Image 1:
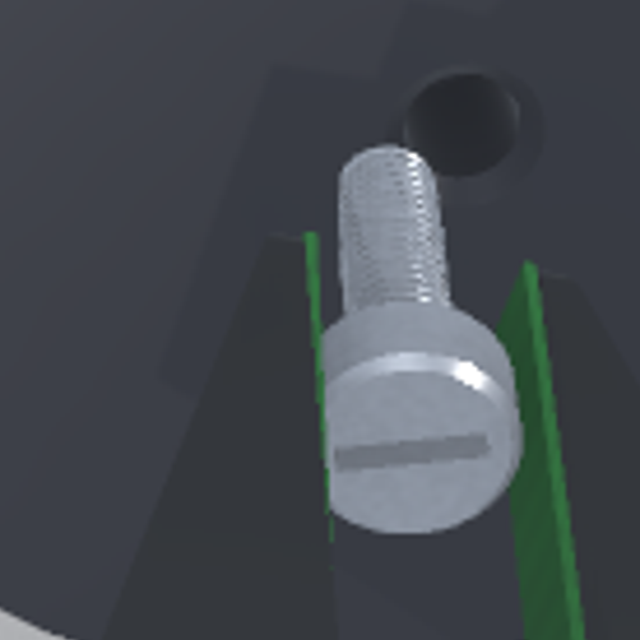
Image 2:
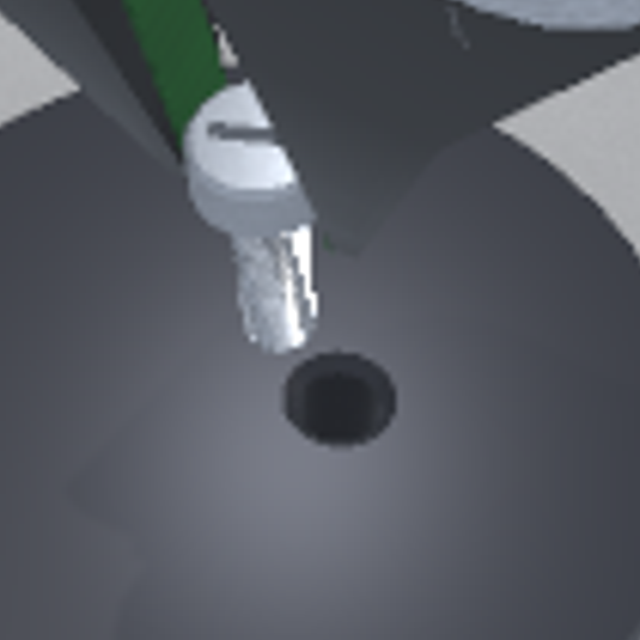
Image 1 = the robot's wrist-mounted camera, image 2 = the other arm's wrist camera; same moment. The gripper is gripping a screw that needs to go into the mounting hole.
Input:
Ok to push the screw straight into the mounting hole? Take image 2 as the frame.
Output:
No. Tilt the screw's rear end 5 degrees right, pivoting on its tip. Shift the screw 5 mm right and 2 mm towards the camera. Then guide it straight in.

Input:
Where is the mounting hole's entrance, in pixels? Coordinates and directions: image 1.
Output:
(465, 136)

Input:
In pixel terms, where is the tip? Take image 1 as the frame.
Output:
(386, 186)

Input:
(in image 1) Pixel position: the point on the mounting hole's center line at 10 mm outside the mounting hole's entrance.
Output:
(491, 217)

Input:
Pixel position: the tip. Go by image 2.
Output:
(280, 325)

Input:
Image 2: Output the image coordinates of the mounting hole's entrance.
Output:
(339, 399)

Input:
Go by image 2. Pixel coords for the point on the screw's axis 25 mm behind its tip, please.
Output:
(258, 135)

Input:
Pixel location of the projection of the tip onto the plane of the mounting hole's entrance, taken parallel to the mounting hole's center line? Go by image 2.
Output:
(278, 373)

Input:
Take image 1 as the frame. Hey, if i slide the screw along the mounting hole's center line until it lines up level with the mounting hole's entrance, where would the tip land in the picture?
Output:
(371, 128)
